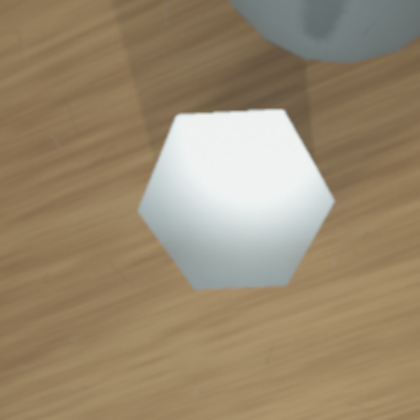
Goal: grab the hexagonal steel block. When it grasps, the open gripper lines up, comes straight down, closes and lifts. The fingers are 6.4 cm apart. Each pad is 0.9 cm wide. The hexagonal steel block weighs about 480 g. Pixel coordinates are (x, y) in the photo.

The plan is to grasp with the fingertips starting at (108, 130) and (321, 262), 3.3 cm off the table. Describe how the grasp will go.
It's held firmly, and lifts cleanly.
